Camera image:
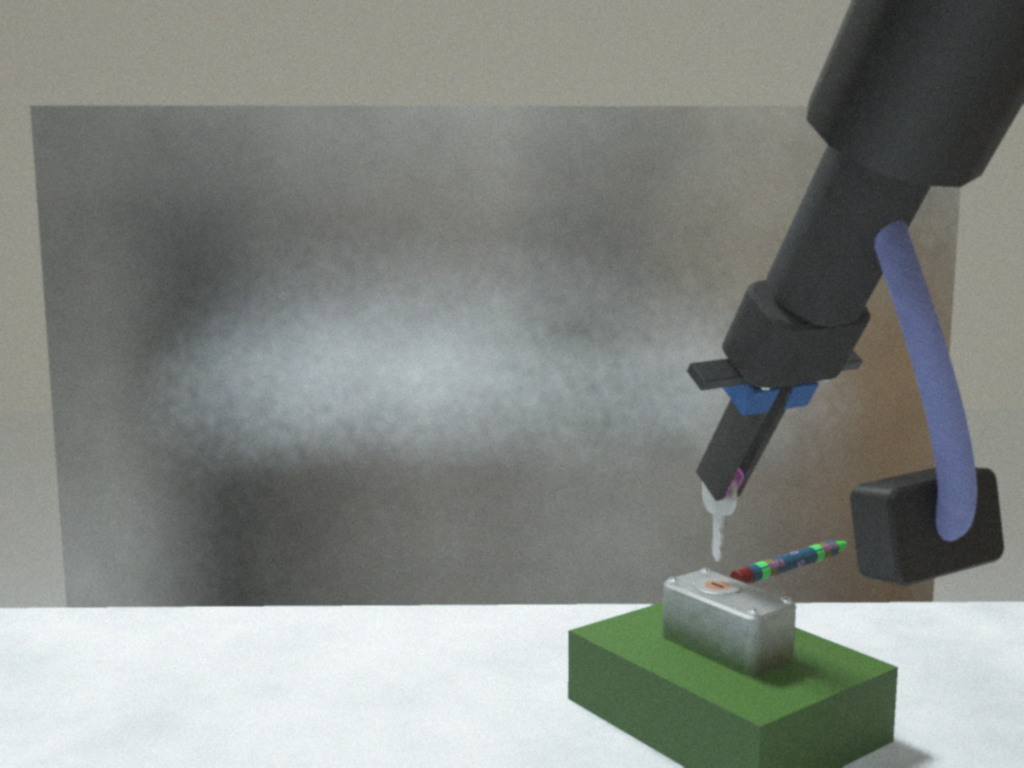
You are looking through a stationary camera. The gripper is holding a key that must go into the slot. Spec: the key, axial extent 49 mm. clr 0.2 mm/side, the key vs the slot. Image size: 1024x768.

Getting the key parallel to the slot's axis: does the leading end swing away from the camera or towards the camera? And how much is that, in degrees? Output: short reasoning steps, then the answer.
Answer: If it were straight, the key would be seen about 71° from end-on
It's seen about 79° from end-on
Its upper end leans 79 - 71 = 8° away from the camera, so its leading end points towards the camera
Final answer: Away, 8°
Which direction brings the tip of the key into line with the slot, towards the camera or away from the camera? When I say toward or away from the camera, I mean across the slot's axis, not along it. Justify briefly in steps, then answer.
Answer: Leading end at (718, 561), slot at (717, 585)
Gap along the axis ≈ 10.8 mm
Pushed straight in, it lands at (717, 581)
Its miss has a component of 4.1 px away from the camera
Scale that way ≈ 0.67 px/mm
Offset = 4.1 / 0.67 = 6.1 mm
Final answer: Towards
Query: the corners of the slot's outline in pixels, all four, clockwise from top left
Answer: (710, 583), (713, 582), (725, 587), (722, 588)
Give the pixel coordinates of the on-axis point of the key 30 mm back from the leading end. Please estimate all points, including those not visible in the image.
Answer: (719, 502)
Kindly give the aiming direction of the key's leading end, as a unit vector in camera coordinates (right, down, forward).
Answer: [-0.01, 1.00, 0.03]
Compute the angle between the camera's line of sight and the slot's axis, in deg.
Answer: 70°
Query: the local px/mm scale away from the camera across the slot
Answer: 0.7
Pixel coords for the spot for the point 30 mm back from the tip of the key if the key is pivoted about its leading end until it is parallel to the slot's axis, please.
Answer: (720, 504)
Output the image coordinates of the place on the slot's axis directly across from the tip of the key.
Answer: (718, 564)
